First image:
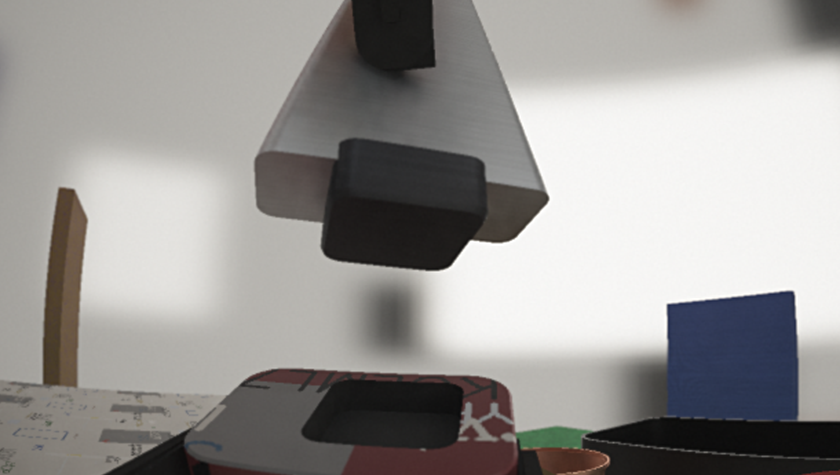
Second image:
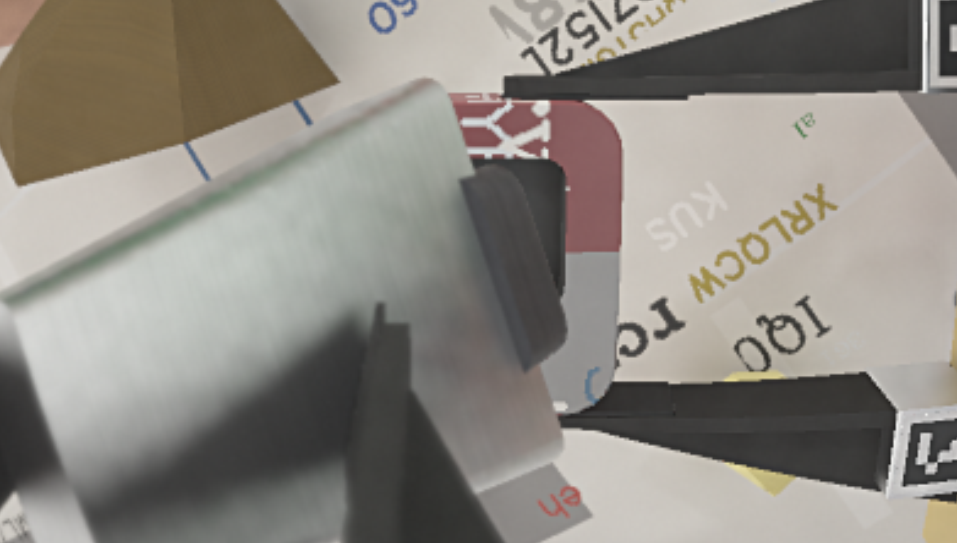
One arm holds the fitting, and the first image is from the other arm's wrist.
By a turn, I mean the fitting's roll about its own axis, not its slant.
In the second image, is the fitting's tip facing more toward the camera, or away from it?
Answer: away

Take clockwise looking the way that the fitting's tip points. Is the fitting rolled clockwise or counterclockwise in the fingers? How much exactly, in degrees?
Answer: counterclockwise, 22°

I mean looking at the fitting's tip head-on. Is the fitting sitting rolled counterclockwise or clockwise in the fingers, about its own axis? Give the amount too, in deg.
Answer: clockwise, 22°

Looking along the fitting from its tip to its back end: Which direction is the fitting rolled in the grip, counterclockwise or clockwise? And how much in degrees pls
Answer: clockwise, 22°

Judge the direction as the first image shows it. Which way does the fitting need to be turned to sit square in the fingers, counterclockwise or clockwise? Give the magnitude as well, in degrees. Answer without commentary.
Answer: counterclockwise, 22°
